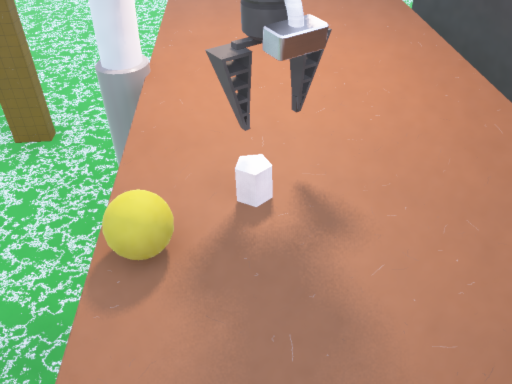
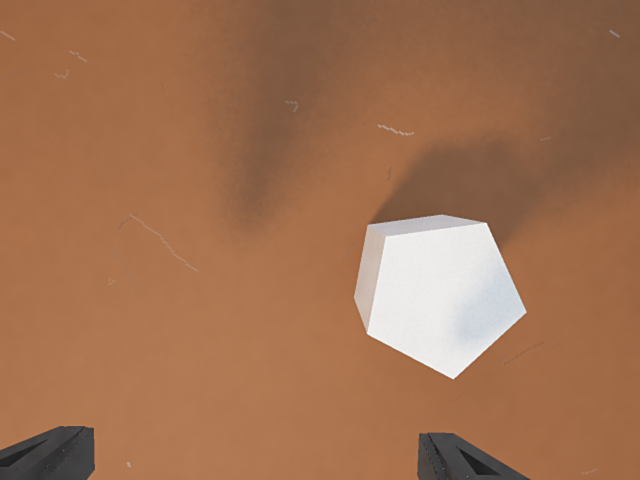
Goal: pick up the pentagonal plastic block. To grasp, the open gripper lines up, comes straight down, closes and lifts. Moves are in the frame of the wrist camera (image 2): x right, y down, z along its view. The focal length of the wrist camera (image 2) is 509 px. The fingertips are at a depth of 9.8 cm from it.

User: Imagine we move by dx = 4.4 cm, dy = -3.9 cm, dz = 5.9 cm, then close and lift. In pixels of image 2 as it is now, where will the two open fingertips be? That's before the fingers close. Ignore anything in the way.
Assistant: [323, 243] and [524, 248]

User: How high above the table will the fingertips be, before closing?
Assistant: 1.1 cm

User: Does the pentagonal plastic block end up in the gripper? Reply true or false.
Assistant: true

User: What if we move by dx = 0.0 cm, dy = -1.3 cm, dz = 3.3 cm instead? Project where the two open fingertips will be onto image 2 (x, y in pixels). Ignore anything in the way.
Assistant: [151, 345] and [393, 350]

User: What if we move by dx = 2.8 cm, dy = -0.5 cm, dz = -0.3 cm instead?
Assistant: [240, 430] and [573, 436]

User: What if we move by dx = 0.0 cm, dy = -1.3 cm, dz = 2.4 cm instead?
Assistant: [139, 350] and [398, 355]

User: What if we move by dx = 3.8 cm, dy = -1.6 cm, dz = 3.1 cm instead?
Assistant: [298, 332] and [541, 337]
